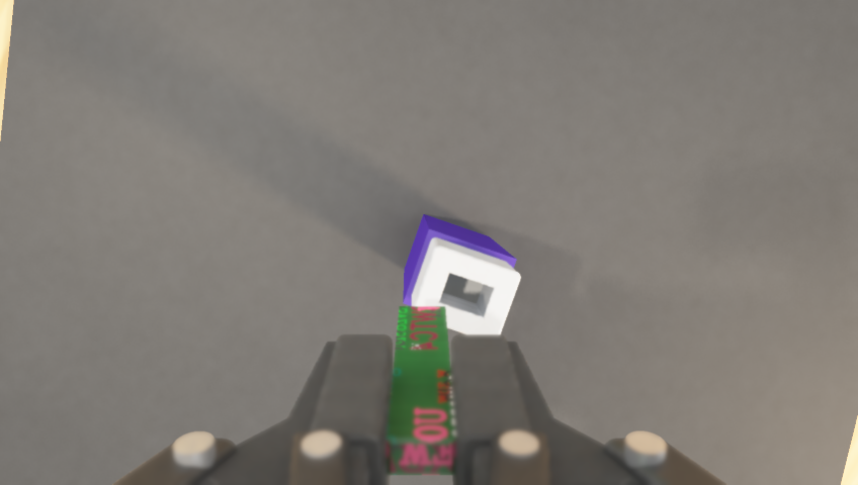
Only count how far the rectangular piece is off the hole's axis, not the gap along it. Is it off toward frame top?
No
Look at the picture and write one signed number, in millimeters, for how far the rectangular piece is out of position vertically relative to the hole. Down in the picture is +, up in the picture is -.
+3 mm
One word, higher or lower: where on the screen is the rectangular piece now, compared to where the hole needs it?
lower
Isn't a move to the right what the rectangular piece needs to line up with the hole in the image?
Yes
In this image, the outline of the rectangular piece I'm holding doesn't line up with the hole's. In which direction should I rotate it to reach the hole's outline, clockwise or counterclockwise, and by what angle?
Clockwise, 19.3°.
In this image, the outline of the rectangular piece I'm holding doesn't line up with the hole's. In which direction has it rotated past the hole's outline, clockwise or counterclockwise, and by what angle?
Counterclockwise, 19.3°.
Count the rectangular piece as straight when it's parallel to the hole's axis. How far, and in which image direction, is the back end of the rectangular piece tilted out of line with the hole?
1.6° to the left
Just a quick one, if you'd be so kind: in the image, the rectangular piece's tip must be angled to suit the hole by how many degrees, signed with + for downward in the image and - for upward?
+10.8°
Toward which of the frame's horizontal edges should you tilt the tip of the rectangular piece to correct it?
Toward the bottom edge
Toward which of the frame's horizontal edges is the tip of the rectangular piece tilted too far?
Toward the top edge
